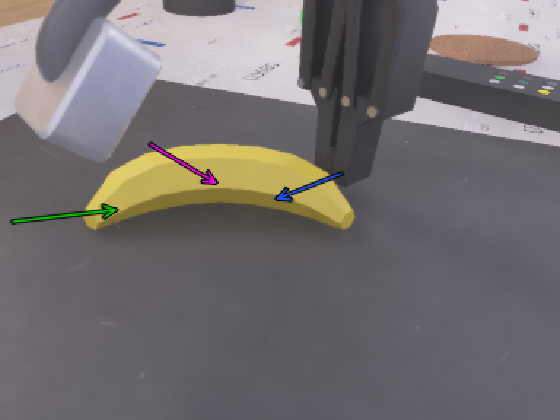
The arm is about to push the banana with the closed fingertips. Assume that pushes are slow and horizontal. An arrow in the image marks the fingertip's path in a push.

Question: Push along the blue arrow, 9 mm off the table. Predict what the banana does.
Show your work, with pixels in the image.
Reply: The push goes from [341, 173] to [277, 198].
In the image, it goes mostly left.
The center of mass is at [220, 181].
The push's line passes below the center of mass.
Pushing left, below the center of mass, turns it clockwise.
Answer: It slides, and turns clockwise by about 25° (seen from above).
